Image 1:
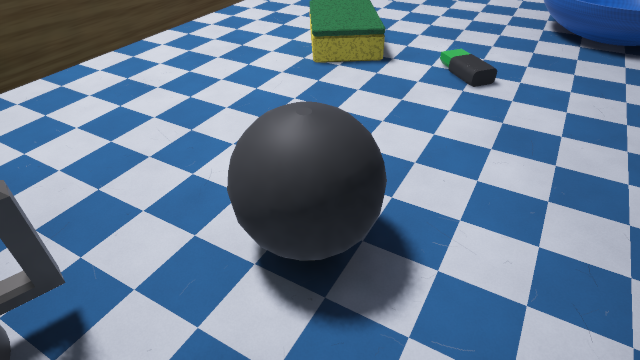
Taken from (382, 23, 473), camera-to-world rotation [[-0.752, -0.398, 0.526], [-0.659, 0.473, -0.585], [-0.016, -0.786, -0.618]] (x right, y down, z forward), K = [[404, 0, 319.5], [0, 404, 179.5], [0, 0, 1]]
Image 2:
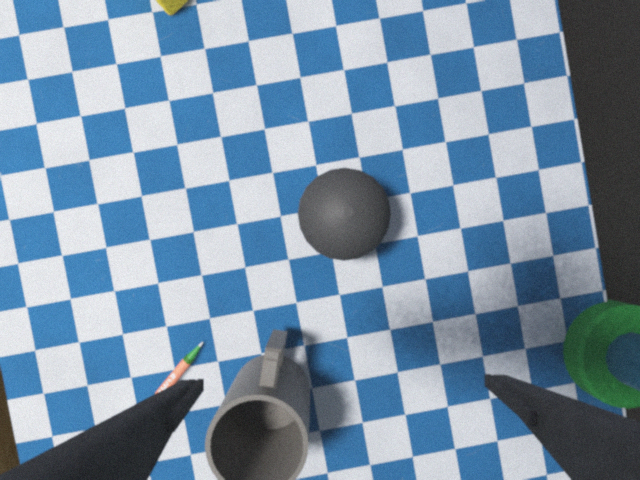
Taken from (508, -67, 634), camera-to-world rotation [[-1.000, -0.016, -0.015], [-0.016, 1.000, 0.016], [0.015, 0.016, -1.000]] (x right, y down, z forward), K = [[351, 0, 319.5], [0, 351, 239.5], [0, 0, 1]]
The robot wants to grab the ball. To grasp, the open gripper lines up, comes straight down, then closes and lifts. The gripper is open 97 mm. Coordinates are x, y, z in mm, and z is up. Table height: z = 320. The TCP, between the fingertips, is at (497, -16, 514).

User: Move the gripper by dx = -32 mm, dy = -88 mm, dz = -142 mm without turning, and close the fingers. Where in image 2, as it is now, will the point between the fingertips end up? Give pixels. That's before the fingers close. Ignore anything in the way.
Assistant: (372, 185)

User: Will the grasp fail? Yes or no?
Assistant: Yes

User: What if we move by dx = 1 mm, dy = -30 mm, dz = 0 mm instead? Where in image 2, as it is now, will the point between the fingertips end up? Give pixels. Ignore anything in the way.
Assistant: (342, 294)

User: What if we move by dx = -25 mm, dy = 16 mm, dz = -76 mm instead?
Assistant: (377, 354)

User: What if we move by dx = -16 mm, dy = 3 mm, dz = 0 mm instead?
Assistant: (390, 389)

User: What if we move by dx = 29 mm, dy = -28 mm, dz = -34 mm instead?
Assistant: (272, 286)
